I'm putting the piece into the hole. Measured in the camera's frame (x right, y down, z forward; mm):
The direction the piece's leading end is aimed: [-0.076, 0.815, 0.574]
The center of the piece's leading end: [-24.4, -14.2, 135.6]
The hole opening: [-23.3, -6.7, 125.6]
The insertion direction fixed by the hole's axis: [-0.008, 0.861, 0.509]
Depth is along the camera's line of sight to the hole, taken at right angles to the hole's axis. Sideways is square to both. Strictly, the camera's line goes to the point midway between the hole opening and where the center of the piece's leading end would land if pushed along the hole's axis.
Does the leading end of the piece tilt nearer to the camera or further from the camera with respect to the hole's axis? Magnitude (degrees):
5.3 deg further

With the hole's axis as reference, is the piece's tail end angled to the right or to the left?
Right

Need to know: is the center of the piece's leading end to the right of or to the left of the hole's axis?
Right

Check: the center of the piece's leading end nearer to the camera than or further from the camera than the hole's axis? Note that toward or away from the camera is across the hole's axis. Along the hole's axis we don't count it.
Further
